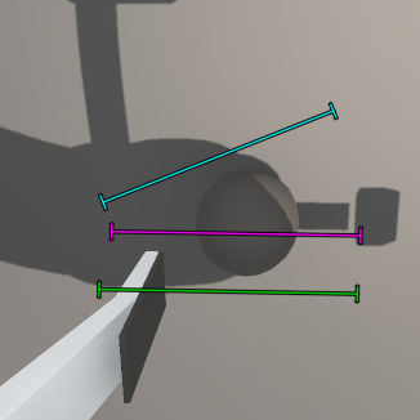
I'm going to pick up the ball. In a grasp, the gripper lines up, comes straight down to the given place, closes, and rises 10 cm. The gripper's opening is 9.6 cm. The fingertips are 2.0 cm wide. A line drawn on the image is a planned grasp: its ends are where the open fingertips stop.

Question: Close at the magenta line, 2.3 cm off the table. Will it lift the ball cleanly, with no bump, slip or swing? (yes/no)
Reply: yes
